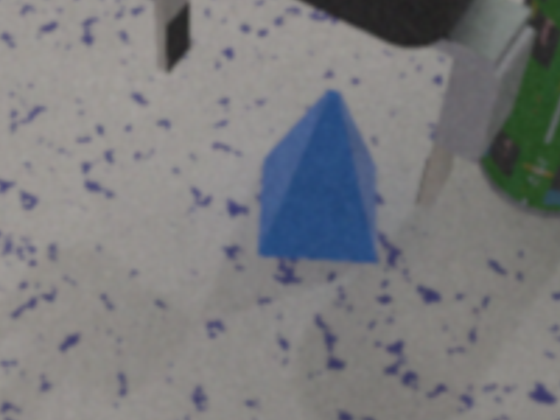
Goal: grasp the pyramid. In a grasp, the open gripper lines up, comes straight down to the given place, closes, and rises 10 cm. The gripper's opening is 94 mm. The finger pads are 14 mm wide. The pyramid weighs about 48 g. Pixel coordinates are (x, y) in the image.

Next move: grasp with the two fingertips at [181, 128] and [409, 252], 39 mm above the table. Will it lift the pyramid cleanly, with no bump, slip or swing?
No
